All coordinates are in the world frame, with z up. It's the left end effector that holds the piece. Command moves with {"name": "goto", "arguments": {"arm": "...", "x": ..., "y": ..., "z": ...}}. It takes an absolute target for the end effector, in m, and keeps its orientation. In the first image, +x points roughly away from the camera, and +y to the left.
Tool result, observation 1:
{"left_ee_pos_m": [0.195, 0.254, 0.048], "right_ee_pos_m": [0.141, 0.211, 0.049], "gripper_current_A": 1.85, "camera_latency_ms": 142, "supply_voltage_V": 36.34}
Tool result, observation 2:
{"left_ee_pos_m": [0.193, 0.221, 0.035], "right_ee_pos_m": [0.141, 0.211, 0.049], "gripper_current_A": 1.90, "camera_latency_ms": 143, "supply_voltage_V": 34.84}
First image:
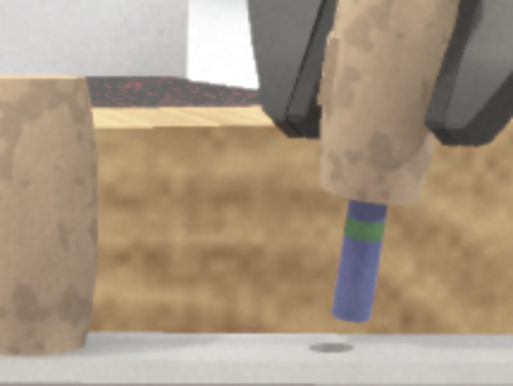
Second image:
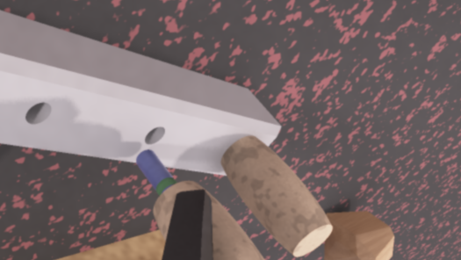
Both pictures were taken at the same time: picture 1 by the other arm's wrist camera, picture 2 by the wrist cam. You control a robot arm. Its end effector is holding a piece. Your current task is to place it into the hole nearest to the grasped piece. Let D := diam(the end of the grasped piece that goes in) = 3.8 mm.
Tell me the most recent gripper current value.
1.90 A
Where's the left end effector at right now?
[0.193, 0.221, 0.035]
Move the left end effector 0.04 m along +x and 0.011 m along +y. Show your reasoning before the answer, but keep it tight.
Now at [0.193, 0.221, 0.035]
Move by [0.040, 0.011, 0.000]
x: 0.193 + 0.040 = 0.233
y: 0.221 + 0.011 = 0.232
z: 0.035 + 0.000 = 0.035
Answer: {"name": "goto", "arguments": {"arm": "left", "x": 0.233, "y": 0.232, "z": 0.035}}
